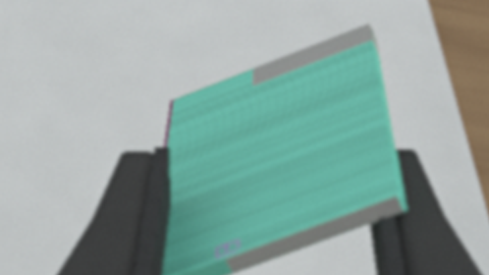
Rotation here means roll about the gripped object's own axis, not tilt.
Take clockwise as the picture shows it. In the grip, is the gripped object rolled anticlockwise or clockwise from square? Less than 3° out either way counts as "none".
Anticlockwise
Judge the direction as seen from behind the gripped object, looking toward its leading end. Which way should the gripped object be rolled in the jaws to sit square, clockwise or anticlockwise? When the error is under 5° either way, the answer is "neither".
Clockwise
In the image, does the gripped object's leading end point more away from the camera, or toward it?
Away
